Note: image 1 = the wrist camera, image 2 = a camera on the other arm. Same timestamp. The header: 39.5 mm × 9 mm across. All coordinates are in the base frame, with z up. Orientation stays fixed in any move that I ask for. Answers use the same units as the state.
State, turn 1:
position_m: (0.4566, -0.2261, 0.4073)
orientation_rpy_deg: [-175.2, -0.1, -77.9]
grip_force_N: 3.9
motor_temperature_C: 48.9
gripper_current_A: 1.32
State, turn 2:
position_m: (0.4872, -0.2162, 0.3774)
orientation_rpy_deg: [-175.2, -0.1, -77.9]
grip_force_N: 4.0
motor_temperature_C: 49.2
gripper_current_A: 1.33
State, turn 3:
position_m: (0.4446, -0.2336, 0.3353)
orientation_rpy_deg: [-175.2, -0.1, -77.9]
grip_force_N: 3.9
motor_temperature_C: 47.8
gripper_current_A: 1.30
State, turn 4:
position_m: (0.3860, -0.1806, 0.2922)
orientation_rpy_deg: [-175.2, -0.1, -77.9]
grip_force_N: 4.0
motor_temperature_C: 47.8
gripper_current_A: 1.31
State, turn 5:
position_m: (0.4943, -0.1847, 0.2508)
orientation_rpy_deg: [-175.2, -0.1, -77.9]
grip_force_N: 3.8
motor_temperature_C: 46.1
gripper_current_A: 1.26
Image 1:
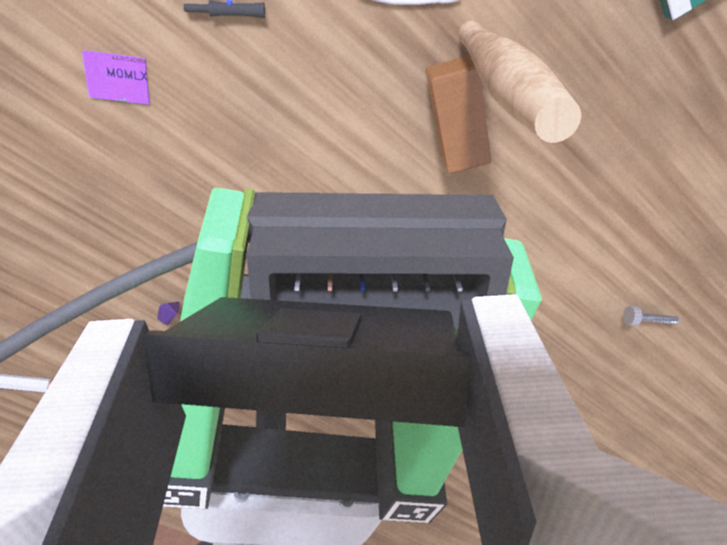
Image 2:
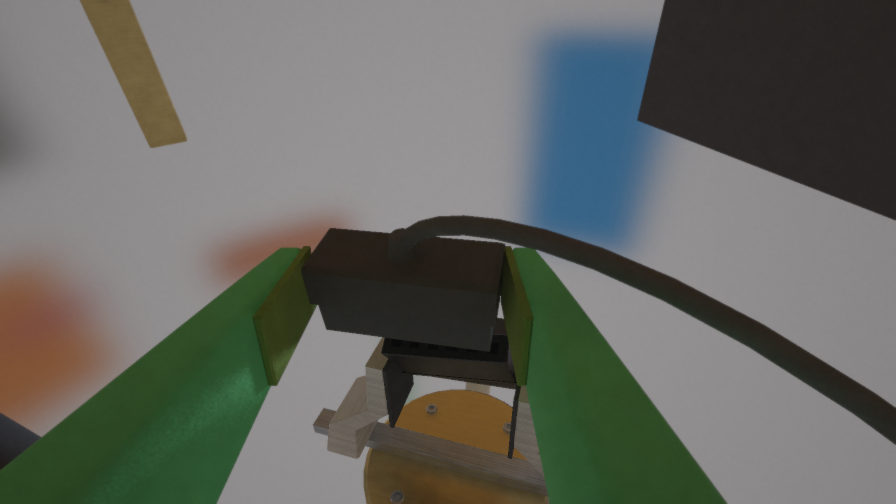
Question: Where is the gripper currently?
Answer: (0.4943, -0.1847, 0.2508)
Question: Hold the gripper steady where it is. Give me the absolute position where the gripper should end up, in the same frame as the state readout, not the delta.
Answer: (0.4943, -0.1847, 0.2508)
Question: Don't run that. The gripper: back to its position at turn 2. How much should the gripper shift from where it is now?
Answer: (-0.0071, -0.0315, 0.1266)
